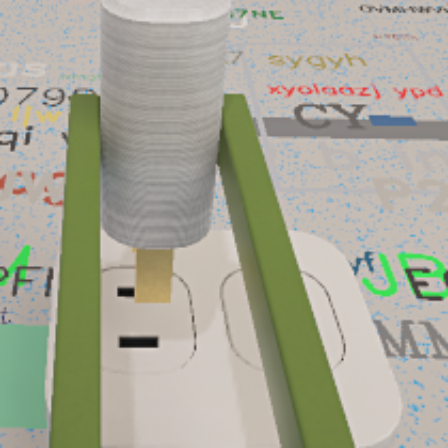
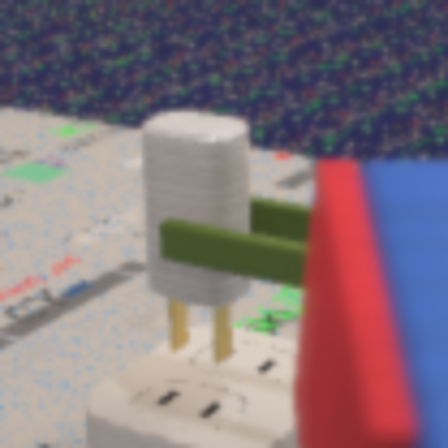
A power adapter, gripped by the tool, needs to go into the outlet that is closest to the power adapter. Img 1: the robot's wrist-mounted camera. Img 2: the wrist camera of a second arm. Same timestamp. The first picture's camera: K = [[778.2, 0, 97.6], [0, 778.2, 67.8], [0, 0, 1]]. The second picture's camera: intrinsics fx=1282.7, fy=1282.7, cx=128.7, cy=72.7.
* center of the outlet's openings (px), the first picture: x=137, y=315
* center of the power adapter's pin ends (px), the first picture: x=150, y=275
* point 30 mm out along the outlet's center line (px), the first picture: x=141, y=195
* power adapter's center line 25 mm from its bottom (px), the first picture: x=155, y=166
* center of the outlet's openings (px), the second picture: x=189, y=403
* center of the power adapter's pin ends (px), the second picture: x=201, y=353
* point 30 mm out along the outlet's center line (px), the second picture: x=185, y=292
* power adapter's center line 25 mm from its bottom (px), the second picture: x=198, y=259
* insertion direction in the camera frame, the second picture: [0.04, 0.97, 0.23]
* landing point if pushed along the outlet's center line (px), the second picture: x=202, y=403
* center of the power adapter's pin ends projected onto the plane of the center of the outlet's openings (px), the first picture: x=148, y=326

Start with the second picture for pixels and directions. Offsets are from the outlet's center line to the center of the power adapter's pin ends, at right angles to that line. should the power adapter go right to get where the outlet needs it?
no

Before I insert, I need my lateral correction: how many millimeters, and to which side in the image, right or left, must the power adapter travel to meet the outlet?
3.3 mm, left

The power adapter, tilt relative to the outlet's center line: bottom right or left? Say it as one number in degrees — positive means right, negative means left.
0

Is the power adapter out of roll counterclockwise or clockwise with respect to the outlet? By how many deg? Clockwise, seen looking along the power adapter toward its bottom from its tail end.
0°

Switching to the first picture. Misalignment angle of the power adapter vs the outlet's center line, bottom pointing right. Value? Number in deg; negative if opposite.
0
